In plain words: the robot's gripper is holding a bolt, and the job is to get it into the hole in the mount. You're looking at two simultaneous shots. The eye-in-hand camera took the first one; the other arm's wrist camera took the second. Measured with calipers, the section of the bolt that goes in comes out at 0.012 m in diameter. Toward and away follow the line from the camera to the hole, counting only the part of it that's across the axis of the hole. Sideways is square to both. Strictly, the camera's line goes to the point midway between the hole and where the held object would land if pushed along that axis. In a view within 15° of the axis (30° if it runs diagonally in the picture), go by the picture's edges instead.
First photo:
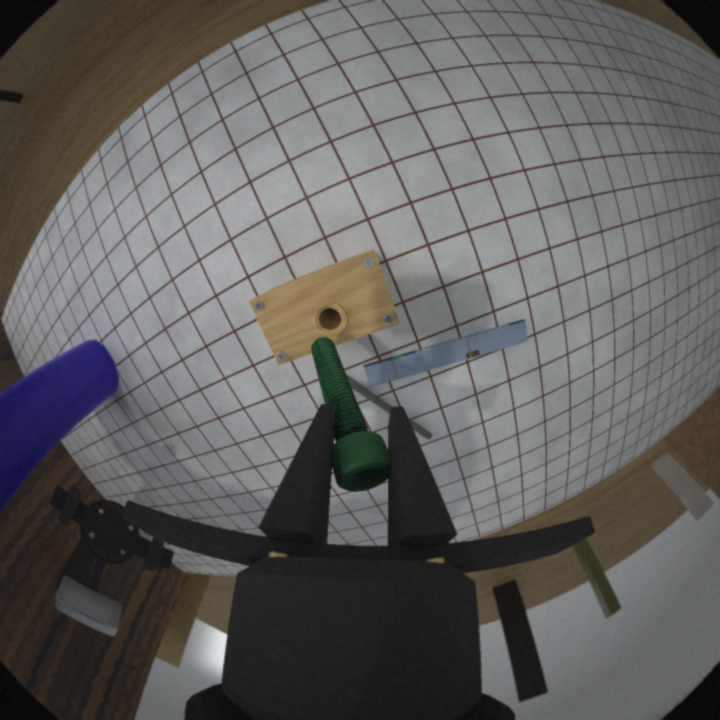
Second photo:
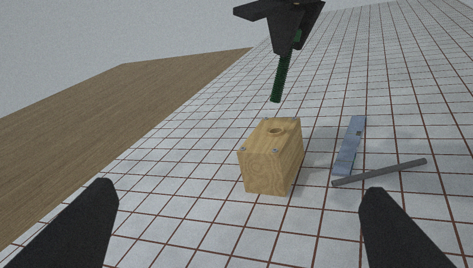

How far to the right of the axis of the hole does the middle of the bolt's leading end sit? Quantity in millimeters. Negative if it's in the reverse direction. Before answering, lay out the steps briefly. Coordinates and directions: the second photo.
Tip at (274, 101), hole at (275, 129)
Gap along the axis ≈ 33.4 mm
Pushed straight in, it lands at (279, 129)
Its miss has a component of 3.7 px to the right
Scale that way ≈ 0.92 px/mm
Offset = 3.7 / 0.92 = 4.0 mm
Answer: +4.0

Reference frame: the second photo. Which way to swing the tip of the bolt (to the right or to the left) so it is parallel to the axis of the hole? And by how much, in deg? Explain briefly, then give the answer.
Tip at (274, 101)
30 mm back along its center line: (281, 73)
If it were straight, that would be at (270, 73)
The difference has a component of 11.1 px to the right
At about 1.01 px/mm, that's 11.1 / 1.01 = 11.0 mm
Its back end leans asin(11.0 / 30) = 22° that way, so its tip points to the left
Answer: right, 22 deg

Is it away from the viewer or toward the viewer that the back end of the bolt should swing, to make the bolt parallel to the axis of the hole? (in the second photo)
toward
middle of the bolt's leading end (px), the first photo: (322, 347)
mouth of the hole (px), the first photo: (329, 320)
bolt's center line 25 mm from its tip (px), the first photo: (333, 379)
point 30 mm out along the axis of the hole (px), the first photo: (322, 335)
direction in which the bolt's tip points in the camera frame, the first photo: [-0.27, -0.57, 0.78]
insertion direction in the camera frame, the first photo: [0.02, -0.38, 0.92]
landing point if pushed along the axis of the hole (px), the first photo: (330, 327)

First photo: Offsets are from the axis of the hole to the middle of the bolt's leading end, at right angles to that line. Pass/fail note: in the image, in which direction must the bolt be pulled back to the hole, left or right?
Left

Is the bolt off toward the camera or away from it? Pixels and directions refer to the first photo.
away
